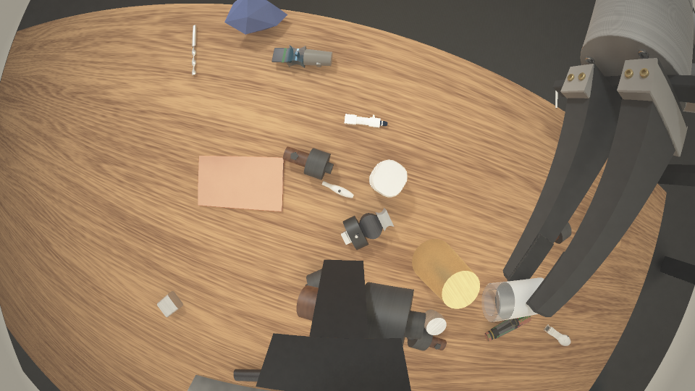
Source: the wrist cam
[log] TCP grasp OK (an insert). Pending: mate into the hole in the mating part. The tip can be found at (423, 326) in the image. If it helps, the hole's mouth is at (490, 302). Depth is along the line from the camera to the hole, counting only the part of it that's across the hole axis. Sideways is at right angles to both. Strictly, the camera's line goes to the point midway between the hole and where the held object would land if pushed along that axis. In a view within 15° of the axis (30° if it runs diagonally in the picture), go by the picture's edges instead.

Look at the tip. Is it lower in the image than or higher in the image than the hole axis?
Lower
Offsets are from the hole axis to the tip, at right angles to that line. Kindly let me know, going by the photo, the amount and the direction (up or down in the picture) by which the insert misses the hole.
Down, 7.3 mm
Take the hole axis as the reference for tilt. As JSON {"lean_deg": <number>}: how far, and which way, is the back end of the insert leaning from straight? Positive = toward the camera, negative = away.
{"lean_deg": -14}
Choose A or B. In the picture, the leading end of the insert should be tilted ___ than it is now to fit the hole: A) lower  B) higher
B
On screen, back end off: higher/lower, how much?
Higher, 12°
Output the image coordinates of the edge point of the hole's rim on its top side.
(489, 289)
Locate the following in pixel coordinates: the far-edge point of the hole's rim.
(484, 303)
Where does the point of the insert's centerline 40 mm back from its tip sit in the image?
(326, 307)
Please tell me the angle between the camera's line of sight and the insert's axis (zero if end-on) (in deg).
88 degrees
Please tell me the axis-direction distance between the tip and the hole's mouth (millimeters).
30.3 mm
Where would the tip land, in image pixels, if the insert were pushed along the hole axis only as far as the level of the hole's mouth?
(492, 319)
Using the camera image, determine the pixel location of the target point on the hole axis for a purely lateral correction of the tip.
(422, 308)
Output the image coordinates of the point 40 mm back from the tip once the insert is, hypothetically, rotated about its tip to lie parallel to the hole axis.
(318, 326)
